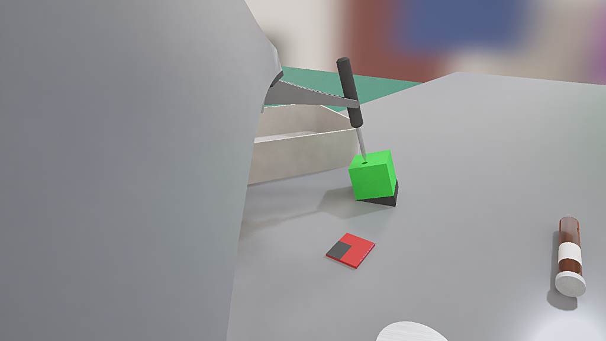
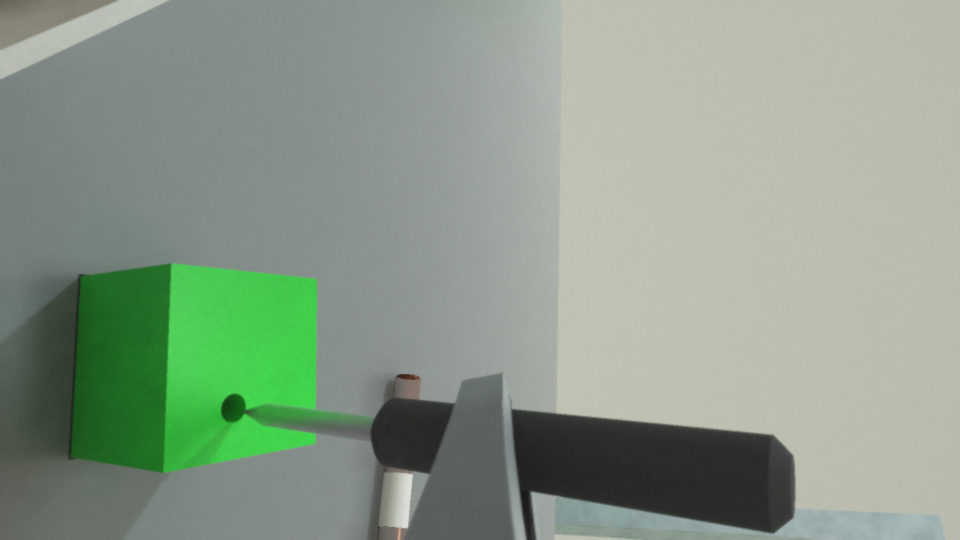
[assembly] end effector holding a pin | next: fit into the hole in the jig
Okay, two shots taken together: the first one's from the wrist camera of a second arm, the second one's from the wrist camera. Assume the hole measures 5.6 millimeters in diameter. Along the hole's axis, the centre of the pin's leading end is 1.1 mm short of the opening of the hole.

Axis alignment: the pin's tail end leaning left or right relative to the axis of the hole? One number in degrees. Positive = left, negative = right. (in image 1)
-1
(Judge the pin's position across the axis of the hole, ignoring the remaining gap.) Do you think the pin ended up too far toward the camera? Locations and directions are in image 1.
Yes
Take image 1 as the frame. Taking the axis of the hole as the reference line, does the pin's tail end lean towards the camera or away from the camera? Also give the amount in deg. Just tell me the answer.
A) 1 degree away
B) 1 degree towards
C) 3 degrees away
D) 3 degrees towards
D
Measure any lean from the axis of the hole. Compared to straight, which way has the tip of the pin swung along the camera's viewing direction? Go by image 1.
Away from the camera
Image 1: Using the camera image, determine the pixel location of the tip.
[365, 162]
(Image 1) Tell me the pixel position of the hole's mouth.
[364, 163]
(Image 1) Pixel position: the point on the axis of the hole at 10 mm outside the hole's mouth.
[362, 152]
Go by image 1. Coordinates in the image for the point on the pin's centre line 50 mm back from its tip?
[353, 109]
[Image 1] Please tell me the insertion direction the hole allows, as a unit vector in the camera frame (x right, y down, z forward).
[0.28, 0.91, 0.31]
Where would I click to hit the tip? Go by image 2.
[244, 411]
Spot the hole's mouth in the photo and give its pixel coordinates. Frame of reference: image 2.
[233, 408]
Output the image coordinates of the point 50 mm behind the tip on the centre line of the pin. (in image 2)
[466, 441]
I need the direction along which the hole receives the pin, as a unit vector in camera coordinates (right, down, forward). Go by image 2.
[-0.84, 0.07, 0.53]
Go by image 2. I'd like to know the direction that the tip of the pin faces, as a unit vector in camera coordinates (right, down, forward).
[-0.85, 0.03, 0.52]
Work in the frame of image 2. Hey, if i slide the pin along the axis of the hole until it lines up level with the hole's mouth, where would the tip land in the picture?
[240, 411]
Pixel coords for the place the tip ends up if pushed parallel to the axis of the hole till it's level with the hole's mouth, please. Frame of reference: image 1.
[366, 163]
